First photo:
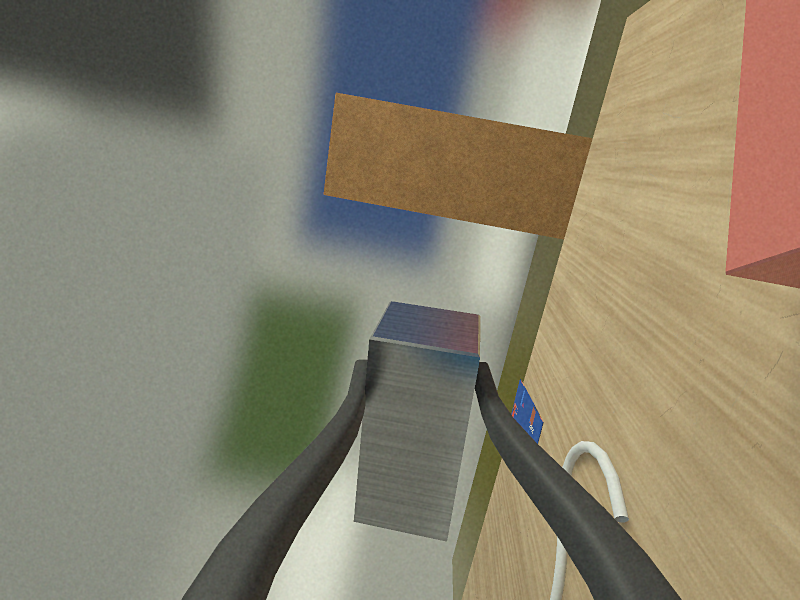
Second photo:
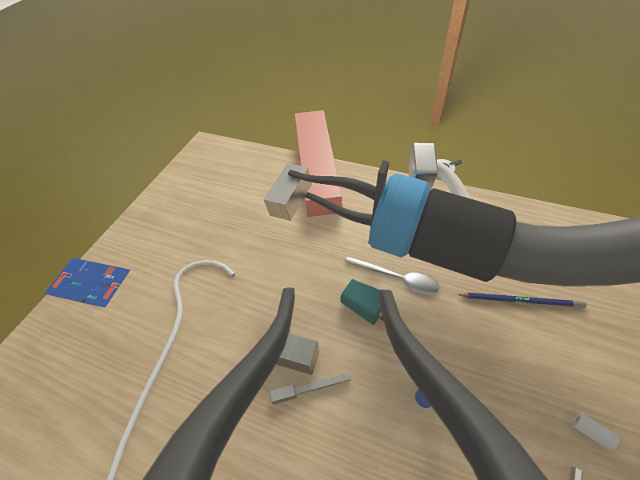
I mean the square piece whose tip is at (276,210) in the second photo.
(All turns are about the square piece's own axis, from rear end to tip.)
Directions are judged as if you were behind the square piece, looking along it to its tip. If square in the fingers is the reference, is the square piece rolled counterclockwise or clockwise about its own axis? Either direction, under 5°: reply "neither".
Clockwise
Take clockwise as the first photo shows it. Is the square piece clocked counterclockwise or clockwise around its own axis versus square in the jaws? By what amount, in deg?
8° clockwise
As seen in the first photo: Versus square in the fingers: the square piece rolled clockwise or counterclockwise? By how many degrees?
8° clockwise
